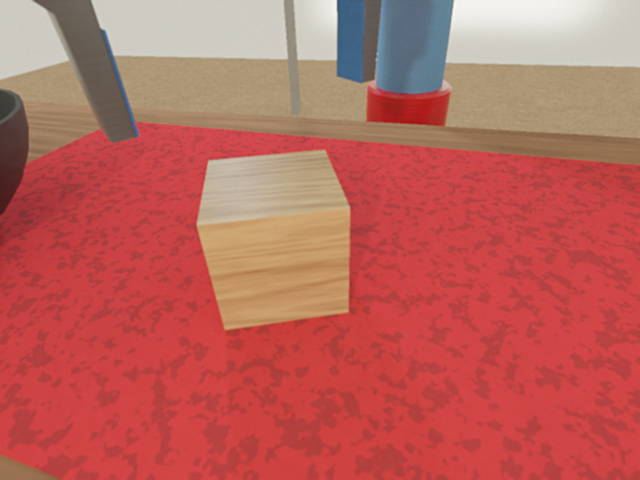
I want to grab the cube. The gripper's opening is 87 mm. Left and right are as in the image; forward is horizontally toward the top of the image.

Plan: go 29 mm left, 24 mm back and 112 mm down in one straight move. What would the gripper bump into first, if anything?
The cube
